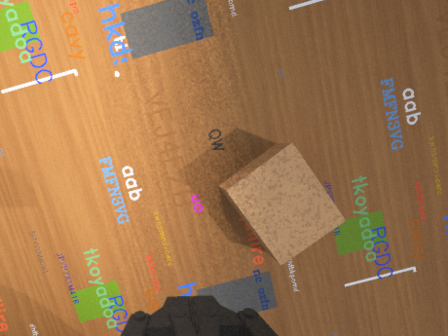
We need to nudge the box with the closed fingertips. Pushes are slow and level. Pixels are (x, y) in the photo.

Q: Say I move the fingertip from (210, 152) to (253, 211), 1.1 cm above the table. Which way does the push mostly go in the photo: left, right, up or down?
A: down

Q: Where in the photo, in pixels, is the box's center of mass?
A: (278, 202)

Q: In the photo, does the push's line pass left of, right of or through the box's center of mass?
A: Left of it

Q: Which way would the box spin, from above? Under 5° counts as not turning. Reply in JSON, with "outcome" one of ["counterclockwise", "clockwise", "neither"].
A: {"outcome": "counterclockwise"}
